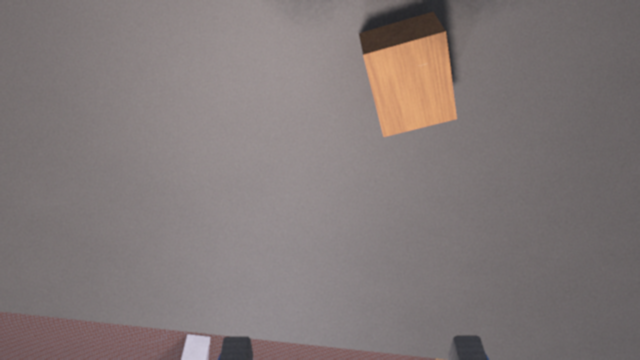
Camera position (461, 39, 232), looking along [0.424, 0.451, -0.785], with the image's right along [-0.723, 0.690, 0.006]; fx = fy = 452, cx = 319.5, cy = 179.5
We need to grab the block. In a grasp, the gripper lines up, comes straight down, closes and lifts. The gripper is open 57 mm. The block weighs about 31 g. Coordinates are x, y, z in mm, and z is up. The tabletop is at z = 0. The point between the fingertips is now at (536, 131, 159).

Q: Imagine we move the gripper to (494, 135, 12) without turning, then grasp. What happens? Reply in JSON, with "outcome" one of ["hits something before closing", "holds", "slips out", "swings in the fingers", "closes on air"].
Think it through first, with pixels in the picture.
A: Open fingertips: (346, 54) and (458, 54)
Their height above the table: 12 mm
Way in: clear.
The fingers overlap it by 16 mm from their tips.
Width at the pads: 42 mm
Once gripped, the pads press on it about 15° from head-on.
Weight: about 31 g
Center of mass: (407, 76), 11 mm horizontally from the middle of where it's gripped
The pads can hold that.
Answer: {"outcome": "holds"}

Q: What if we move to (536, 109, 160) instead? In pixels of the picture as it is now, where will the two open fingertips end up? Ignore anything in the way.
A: (191, 318) and (406, 318)

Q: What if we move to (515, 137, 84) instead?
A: (319, 163) and (460, 163)

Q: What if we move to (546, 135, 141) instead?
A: (248, 313) and (419, 312)

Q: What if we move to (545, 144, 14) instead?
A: (289, 127) and (391, 127)

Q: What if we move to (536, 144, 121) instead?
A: (291, 266) and (446, 265)

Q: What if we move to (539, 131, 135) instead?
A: (253, 285) and (425, 284)

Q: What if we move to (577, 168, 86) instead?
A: (272, 274) and (389, 273)
